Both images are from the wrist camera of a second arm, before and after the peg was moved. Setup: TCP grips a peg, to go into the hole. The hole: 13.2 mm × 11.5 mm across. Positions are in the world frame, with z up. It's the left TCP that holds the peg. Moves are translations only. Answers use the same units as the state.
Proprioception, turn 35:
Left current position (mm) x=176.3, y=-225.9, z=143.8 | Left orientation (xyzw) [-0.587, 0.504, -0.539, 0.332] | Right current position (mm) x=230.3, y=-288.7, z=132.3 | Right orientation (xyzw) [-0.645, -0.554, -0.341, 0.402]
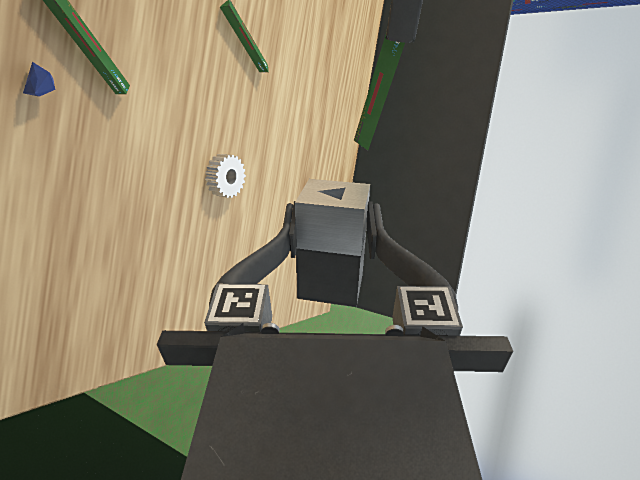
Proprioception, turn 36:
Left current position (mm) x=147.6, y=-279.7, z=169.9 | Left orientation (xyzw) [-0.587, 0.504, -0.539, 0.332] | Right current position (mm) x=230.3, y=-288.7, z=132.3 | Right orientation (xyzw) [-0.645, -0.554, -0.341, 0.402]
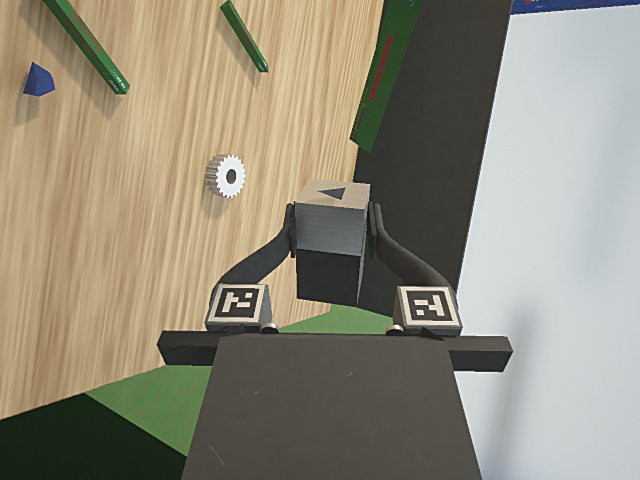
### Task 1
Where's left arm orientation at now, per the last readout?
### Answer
[-0.587, 0.504, -0.539, 0.332]
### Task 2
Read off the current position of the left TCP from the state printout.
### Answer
x=147.6, y=-279.7, z=169.9
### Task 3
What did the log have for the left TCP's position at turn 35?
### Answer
x=176.3, y=-225.9, z=143.8
